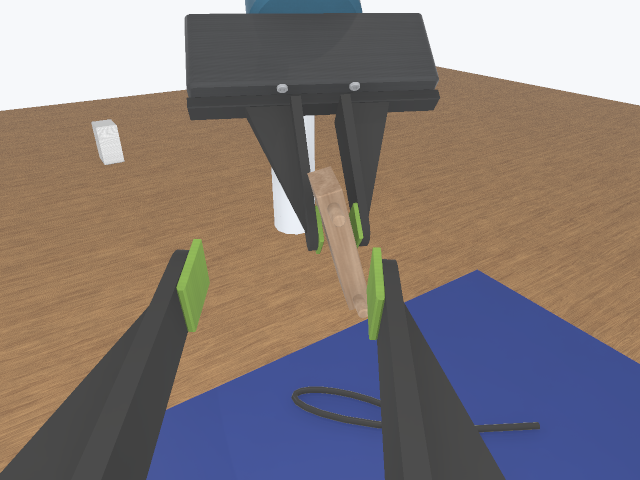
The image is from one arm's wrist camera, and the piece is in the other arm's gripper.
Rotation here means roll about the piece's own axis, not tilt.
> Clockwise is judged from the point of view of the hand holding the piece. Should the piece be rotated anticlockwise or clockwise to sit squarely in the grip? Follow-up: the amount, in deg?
anticlockwise, 15°
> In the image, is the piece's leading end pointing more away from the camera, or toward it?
toward
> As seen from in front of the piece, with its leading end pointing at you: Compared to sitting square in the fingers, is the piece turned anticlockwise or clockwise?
anticlockwise
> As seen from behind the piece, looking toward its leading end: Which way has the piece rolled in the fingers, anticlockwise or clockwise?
clockwise
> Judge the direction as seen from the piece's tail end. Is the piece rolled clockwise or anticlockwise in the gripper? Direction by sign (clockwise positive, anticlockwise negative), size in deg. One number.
15
